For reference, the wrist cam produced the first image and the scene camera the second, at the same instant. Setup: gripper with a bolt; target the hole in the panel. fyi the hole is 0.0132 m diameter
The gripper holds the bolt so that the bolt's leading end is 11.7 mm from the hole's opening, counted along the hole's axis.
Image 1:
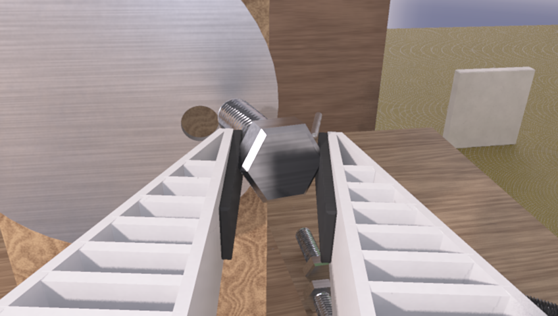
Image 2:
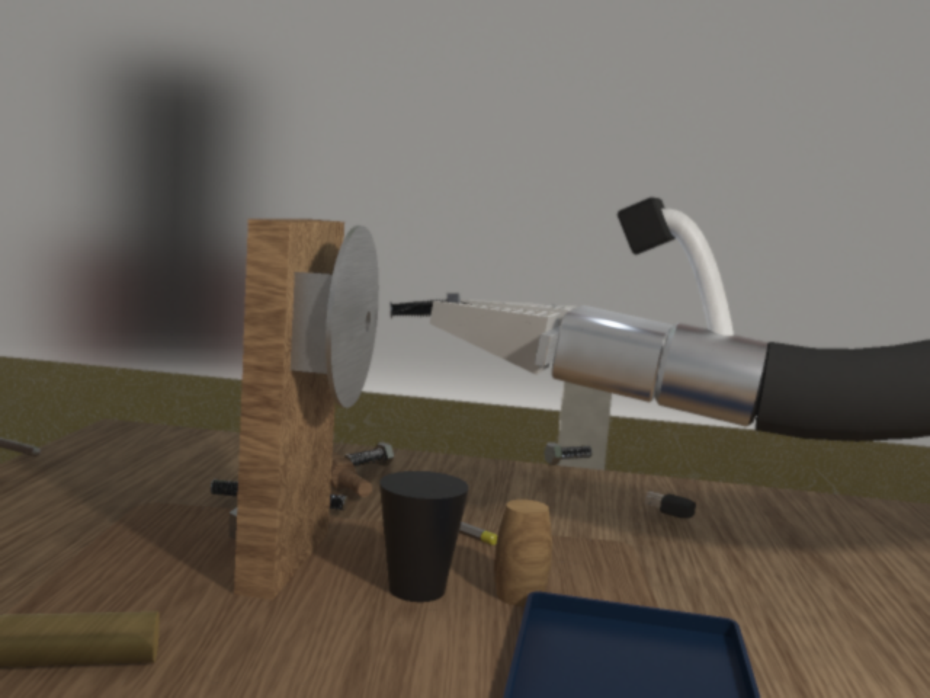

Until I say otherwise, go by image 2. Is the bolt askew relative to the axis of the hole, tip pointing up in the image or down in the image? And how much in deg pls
8.0° down
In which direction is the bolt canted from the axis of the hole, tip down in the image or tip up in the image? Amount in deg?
8.0° down
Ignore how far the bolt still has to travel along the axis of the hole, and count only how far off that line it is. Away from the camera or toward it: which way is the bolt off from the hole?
away
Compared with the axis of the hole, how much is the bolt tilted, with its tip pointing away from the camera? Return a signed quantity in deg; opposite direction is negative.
-9.8
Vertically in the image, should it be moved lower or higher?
Lower
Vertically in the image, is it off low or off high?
High
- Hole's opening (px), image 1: (200, 123)
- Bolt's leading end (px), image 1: (234, 116)
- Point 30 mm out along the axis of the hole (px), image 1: (202, 164)
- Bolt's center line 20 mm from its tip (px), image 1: (253, 134)
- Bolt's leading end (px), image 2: (390, 310)
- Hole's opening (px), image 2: (368, 321)
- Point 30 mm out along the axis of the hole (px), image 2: (413, 325)
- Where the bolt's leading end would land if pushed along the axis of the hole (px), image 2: (372, 308)
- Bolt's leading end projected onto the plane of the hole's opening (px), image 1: (232, 102)
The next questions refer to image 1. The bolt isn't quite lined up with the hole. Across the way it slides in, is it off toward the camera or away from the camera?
toward
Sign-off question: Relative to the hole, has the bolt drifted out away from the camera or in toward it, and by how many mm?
In toward the camera, 6.3 mm
